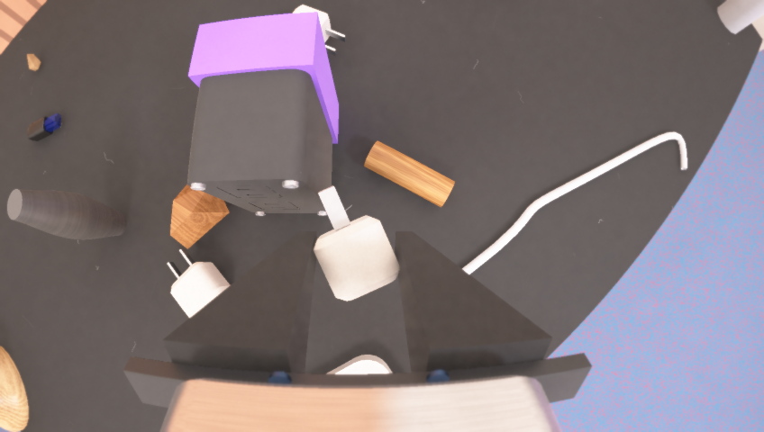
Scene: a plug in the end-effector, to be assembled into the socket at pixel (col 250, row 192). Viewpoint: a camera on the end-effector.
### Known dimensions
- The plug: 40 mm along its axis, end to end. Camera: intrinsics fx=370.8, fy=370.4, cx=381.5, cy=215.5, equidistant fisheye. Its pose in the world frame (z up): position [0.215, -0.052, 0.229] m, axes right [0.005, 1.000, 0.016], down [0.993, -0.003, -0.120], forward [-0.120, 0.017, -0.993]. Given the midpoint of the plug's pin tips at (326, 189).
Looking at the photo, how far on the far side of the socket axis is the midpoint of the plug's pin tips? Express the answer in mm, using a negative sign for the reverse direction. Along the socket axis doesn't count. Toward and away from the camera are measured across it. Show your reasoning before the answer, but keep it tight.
Tip at (326, 189), socket at (250, 192)
Gap along the axis ≈ 2.3 mm
Pushed straight in, it lands at (326, 183)
Its miss has a component of 11.2 px to the near side
Scale that way ≈ 0.46 px/mm
Offset = 11.2 / 0.46 = 24.3 mm
=> -24.3

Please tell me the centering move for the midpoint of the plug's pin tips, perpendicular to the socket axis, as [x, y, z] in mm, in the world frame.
[0.0, -36.1, -15.8]

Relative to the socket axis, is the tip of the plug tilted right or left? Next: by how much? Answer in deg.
Left, 26 degrees

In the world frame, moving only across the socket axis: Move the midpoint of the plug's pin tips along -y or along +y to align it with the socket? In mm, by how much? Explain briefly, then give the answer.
Move right ≈ -31.2 mm, along [0.00, 0.97, -0.24]
Move to the far side ≈ 24.1 mm, along [0.00, -0.24, -0.97]
y: -31.2 × 0.97 + 24.1 × -0.24 = -36.0 mm
=> -y, 36.0 mm

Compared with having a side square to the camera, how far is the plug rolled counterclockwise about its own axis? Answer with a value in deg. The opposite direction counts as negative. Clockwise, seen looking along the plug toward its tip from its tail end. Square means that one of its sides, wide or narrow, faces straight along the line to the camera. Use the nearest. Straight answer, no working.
1

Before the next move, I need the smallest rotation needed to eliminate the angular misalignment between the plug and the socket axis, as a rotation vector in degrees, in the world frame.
[0, -10, -24]

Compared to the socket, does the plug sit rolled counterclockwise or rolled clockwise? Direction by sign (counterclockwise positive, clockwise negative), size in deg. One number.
-3

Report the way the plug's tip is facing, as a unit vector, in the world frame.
[-0.90, -0.40, 0.17]

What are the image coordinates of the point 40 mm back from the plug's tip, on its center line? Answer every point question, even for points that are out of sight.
(368, 283)

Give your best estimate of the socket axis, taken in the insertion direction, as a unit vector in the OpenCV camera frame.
[-0.01, -0.99, 0.12]

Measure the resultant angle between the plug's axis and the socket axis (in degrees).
26 degrees
